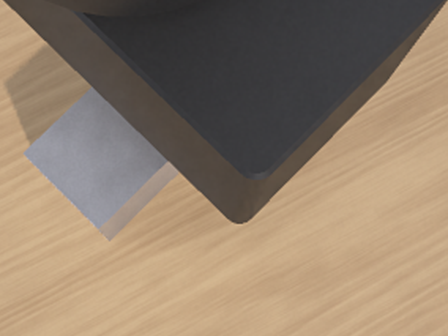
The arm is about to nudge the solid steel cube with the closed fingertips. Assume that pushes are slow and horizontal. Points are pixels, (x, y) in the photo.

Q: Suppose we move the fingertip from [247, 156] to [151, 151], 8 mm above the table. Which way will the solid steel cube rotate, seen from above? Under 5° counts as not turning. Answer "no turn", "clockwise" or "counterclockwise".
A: no turn
